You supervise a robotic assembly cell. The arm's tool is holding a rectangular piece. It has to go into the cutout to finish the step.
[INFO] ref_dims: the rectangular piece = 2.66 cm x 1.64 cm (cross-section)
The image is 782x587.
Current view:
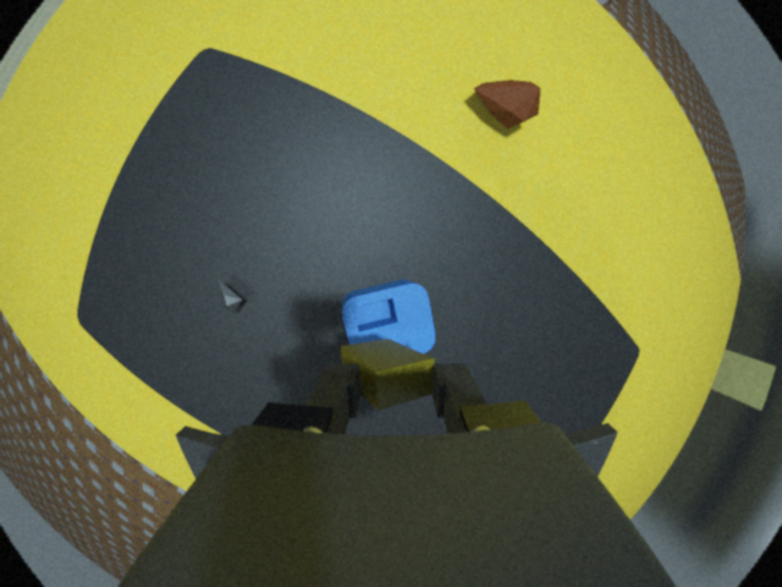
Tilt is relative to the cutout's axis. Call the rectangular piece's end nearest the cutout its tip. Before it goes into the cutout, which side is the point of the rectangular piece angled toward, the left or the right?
It's angled toward the left.
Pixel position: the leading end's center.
[366, 357]
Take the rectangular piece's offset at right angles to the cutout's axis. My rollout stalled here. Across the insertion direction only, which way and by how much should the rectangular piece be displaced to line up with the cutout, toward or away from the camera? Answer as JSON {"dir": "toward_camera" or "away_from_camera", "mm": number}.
{"dir": "toward_camera", "mm": 7.3}
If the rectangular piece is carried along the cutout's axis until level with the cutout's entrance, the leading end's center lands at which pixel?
[360, 332]
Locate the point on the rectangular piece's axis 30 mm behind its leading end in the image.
[395, 376]
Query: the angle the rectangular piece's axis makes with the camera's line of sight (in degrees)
29°
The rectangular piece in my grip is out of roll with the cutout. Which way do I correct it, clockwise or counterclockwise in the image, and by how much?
Counterclockwise, by 11°.
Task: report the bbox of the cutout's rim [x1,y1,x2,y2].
[353, 298, 397, 332]
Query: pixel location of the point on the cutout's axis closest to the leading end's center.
[386, 335]
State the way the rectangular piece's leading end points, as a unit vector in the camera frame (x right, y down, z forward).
[-0.48, -0.07, 0.87]
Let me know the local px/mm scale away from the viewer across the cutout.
1.4
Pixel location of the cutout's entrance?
[375, 315]
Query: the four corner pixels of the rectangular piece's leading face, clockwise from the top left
[340, 346], [388, 338], [389, 367], [343, 377]
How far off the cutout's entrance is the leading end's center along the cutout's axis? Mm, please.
Hard to tell from nearly end-on: about 37 to 57 mm. A side view would settle it.
